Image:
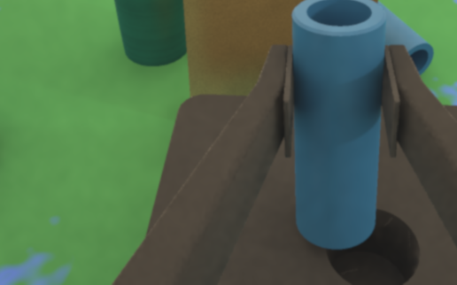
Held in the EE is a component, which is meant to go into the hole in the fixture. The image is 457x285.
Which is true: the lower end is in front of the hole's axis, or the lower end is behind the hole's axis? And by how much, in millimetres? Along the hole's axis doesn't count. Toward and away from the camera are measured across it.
Behind, 4.3 mm
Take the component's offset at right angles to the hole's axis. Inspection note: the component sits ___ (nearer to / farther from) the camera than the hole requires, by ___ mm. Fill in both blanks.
Farther from, 4.3 mm
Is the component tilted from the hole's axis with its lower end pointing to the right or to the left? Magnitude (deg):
Right, 5.2 degrees
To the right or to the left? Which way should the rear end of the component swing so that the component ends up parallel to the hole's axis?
Right
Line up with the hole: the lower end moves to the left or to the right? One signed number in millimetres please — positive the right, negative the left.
10.8
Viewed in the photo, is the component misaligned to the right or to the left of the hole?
Left
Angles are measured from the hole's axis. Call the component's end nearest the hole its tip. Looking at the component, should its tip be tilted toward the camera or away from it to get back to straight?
away
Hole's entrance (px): [372, 246]
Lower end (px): [335, 218]
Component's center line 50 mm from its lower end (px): [338, 56]
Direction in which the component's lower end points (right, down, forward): [0.00, 0.90, 0.44]
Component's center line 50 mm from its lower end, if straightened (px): [354, 76]
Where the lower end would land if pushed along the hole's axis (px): [334, 225]
